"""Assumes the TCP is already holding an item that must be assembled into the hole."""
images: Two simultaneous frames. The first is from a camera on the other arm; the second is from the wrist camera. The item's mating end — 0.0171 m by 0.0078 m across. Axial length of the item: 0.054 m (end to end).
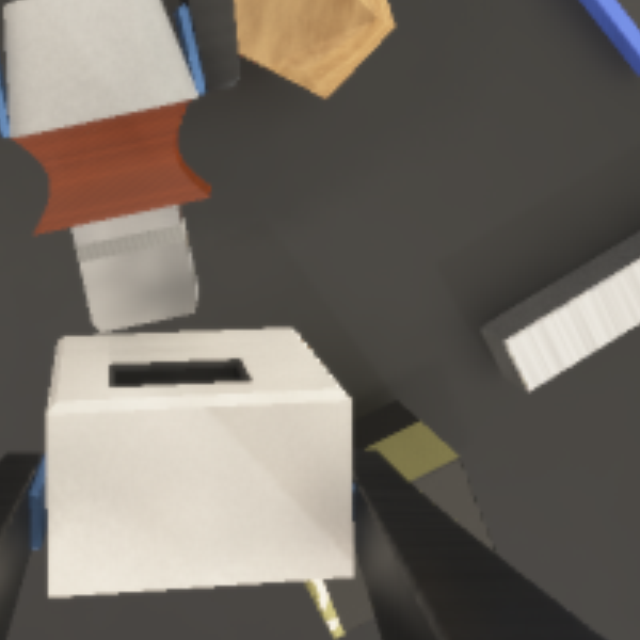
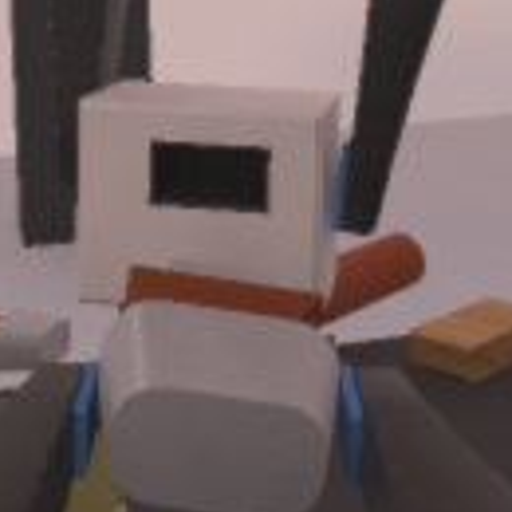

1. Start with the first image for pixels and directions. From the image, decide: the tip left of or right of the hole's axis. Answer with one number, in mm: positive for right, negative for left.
-4.3

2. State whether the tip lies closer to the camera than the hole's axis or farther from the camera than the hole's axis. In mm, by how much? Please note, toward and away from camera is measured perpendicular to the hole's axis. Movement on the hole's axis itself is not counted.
farther, 16.1 mm

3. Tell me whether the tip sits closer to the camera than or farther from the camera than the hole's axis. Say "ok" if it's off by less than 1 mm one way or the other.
farther

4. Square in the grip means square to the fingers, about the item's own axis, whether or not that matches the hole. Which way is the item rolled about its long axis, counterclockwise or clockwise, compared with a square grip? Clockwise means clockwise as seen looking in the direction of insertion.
clockwise

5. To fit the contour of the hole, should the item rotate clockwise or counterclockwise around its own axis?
counterclockwise

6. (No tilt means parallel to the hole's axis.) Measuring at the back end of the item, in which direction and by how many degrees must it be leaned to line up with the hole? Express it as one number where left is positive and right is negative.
-11.8°

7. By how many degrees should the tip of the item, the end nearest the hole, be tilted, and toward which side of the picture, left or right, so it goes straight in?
11.8° to the left

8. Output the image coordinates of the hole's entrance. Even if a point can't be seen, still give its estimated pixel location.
(178, 372)

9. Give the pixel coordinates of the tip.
(149, 317)

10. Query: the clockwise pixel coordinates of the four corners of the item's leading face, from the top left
(106, 320), (195, 302), (194, 313), (101, 332)

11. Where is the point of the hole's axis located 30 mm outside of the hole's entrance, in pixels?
(176, 165)

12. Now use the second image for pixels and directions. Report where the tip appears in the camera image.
(220, 286)

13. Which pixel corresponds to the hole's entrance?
(209, 176)

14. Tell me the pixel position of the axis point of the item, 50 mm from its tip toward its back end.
(217, 437)

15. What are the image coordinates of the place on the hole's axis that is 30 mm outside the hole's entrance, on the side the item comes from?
(160, 224)

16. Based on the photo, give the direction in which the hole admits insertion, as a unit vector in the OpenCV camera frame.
[0.20, -0.03, 0.98]

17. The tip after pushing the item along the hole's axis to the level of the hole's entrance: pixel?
(225, 279)

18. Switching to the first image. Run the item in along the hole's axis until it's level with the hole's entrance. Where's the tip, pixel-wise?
(149, 341)
